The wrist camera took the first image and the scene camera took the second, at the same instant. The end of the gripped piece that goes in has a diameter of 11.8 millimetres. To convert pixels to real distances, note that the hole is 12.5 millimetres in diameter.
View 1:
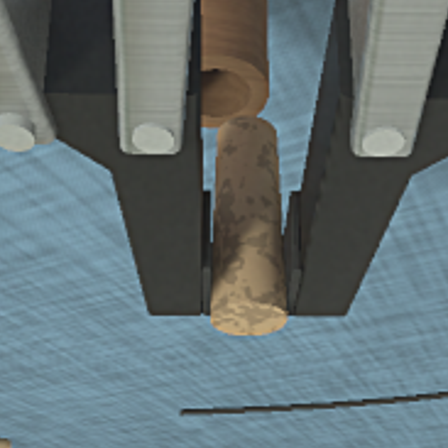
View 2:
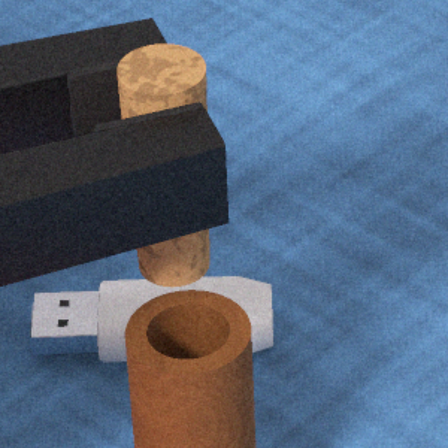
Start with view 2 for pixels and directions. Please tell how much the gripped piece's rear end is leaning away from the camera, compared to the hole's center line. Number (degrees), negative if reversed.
0
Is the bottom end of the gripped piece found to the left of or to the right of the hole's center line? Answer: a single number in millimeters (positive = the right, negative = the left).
-1.5
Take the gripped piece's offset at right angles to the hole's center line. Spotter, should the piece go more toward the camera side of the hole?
Yes
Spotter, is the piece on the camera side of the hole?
No
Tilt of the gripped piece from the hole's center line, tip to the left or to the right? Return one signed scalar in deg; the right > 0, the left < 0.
0
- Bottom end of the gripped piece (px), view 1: (247, 135)
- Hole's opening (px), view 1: (216, 94)
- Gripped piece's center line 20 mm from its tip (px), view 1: (247, 234)
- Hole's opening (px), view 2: (188, 331)
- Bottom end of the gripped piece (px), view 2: (174, 264)
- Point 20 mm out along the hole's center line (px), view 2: (182, 228)
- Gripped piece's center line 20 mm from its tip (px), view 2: (167, 158)
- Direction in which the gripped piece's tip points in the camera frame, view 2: [-0.02, 0.78, 0.63]
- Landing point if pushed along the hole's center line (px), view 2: (177, 308)
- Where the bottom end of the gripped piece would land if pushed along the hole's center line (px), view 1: (246, 94)
